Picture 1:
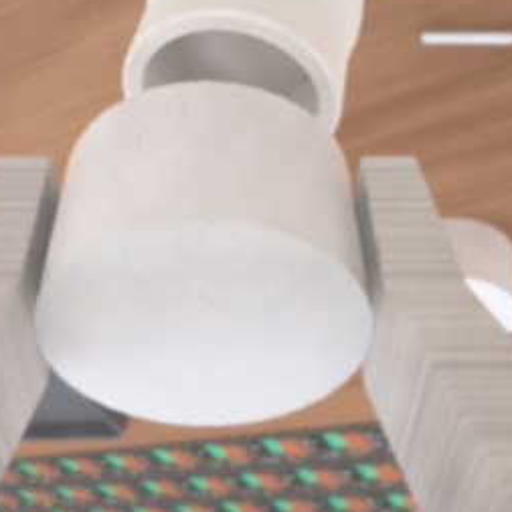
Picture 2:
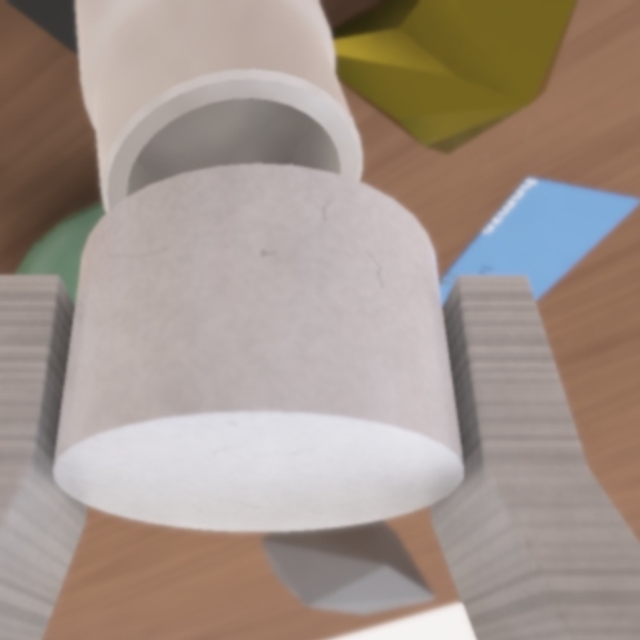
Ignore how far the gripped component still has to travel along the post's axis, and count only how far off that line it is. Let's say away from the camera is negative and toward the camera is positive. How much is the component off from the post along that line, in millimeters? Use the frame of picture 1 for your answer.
-1.7 mm

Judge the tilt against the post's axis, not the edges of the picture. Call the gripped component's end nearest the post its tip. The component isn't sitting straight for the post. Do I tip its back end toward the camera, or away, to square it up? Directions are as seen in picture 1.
Away

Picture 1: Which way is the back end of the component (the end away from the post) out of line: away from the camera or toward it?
Toward it

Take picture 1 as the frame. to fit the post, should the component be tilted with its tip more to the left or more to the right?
right

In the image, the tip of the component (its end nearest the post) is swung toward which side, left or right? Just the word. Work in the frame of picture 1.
left
